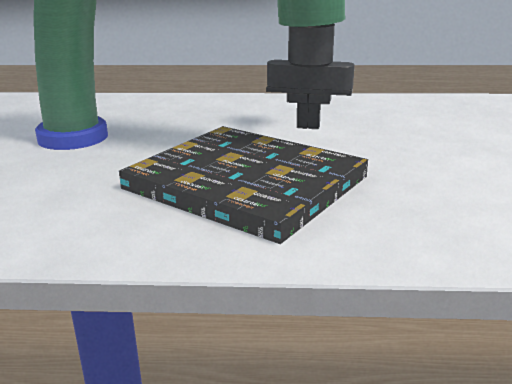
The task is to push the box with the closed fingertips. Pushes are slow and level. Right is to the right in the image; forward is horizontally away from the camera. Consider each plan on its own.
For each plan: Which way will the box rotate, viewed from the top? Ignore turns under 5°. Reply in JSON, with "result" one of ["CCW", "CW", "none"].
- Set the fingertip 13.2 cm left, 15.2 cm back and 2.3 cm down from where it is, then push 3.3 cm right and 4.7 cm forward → {"result": "none"}
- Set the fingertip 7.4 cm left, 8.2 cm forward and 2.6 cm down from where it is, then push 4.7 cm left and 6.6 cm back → {"result": "CCW"}
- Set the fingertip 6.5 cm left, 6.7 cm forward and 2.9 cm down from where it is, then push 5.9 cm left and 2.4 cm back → {"result": "CCW"}
